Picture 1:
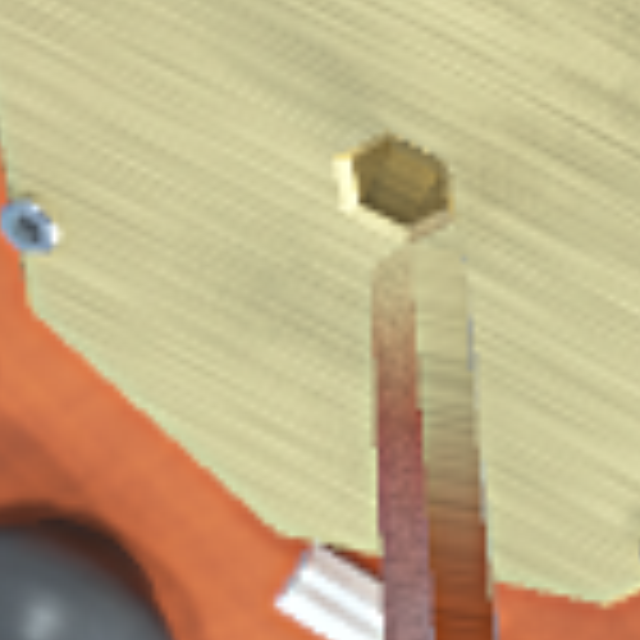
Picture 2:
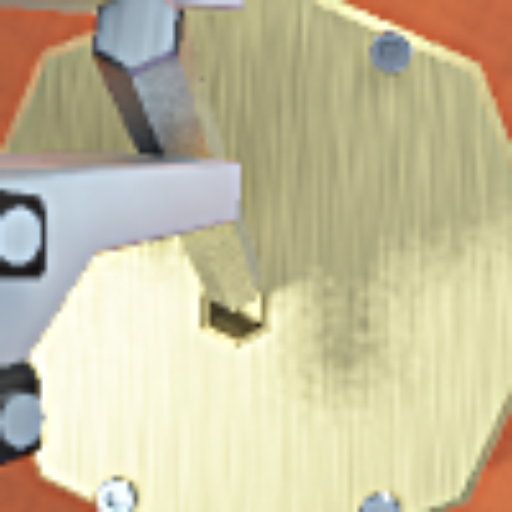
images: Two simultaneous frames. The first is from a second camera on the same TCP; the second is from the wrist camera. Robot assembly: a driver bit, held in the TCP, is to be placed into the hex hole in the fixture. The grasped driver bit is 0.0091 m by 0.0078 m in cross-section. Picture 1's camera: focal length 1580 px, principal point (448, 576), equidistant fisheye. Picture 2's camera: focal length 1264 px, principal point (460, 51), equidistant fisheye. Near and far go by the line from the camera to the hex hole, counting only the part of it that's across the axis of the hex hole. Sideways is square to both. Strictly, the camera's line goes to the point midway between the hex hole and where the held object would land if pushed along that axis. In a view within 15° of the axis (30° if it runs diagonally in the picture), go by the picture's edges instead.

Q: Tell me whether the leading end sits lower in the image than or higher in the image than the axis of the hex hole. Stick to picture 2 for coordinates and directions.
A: Higher

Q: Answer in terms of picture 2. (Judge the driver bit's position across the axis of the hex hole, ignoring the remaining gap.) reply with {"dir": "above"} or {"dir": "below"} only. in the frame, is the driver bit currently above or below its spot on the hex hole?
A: {"dir": "above"}

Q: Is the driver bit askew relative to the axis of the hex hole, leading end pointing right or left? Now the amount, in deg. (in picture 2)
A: Left, 2 deg

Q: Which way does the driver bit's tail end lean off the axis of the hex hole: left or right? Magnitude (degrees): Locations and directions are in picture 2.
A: Right, 2 deg

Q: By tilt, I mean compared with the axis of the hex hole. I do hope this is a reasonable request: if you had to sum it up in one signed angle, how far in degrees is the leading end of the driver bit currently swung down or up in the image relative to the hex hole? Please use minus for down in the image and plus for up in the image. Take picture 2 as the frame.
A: -22°

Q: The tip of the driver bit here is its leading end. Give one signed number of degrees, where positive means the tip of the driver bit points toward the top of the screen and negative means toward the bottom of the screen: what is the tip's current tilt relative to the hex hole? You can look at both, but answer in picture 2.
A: -22
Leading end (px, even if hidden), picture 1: (419, 274)
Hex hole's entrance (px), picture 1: (395, 190)
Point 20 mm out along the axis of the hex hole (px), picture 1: (317, 323)
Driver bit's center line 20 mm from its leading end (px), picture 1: (431, 461)
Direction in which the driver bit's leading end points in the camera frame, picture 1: [-0.06, -0.84, 0.54]
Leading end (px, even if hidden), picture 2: (234, 283)
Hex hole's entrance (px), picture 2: (234, 312)
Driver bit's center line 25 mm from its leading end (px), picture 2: (214, 234)
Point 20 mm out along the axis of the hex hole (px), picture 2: (212, 331)
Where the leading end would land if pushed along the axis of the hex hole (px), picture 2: (241, 278)
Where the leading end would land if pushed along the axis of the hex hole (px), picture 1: (445, 226)

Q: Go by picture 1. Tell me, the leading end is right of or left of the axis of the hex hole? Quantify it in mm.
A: Right, 5.4 mm

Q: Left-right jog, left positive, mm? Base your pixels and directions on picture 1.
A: 5.4 mm
